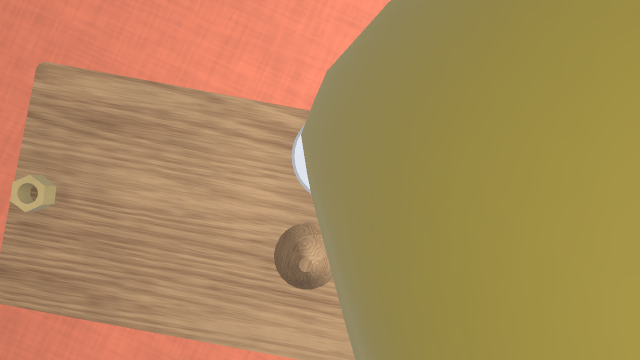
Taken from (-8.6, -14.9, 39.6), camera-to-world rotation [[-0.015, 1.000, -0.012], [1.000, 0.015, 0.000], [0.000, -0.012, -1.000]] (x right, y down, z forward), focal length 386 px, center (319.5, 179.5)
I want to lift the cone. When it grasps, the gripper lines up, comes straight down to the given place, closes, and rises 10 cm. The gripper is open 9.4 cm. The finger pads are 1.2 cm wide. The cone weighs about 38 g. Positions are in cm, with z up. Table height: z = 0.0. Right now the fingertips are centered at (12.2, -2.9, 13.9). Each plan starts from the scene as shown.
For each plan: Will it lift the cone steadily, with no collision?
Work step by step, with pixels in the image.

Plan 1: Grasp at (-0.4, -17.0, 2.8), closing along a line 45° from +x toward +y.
Open fingertips: (262, 234) and (331, 306)
Their height above the table: 2.8 cm
Way in: clear.
The fingers overlap it by 1.5 cm from their tips.
They meet a corner or a slope.
That's too steep for friction to hold.
Answer: No.

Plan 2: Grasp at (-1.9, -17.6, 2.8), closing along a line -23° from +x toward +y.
Open fingertips: (270, 299) and (311, 209)
Their height above the table: 2.8 cm
Way in: clear.
The fingers overlap it by 0.9 cm from their tips.
They meet a corner or a slope.
That's too steep for friction to hold.
Answer: No.
